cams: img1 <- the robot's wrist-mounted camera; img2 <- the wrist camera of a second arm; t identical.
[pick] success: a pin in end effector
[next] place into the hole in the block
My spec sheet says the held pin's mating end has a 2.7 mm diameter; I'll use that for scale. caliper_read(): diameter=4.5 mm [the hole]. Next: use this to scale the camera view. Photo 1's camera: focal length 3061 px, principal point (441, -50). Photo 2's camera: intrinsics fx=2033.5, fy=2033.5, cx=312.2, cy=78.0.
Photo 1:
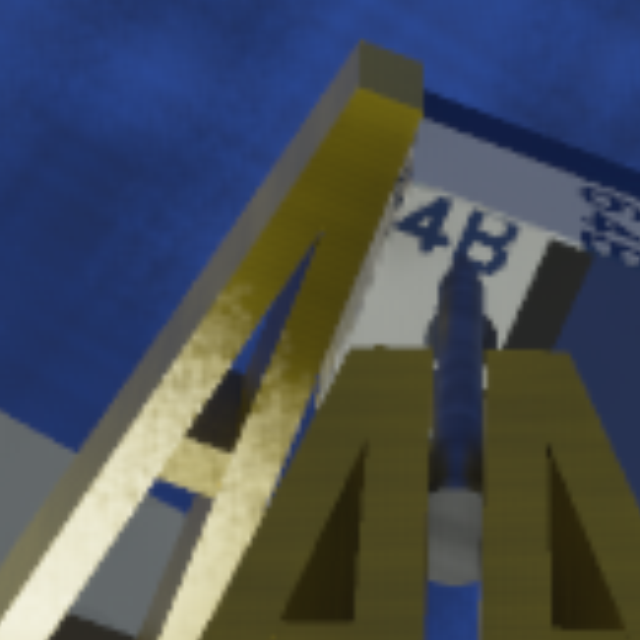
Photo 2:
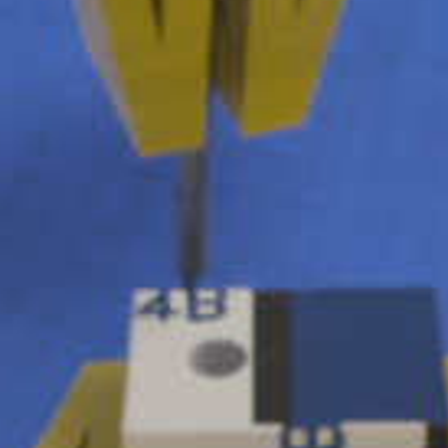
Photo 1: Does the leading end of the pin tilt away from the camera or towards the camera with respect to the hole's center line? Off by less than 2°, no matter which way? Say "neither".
Towards

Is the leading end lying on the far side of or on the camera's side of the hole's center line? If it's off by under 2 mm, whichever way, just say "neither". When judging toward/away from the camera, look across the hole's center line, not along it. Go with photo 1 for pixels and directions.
Camera's side

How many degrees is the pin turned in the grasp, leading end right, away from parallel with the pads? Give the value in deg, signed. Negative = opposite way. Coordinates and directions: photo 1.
0
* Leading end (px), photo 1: (461, 254)
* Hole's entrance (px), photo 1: (460, 339)
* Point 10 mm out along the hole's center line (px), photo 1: (457, 413)
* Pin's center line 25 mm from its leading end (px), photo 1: (455, 499)
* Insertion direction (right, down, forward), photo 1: [0.03, -0.31, 0.95]
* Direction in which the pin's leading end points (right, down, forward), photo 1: [0.02, -0.43, 0.90]
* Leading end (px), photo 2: (189, 297)
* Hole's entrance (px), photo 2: (217, 358)
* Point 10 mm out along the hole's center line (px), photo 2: (213, 247)
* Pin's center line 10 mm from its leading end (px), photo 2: (191, 198)
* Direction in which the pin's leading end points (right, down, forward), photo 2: [-0.05, 0.79, 0.61]
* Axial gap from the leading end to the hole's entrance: 0.0012 m
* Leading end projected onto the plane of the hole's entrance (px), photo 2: (190, 310)
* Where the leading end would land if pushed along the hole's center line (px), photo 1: (462, 246)

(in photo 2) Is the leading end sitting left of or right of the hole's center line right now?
Left
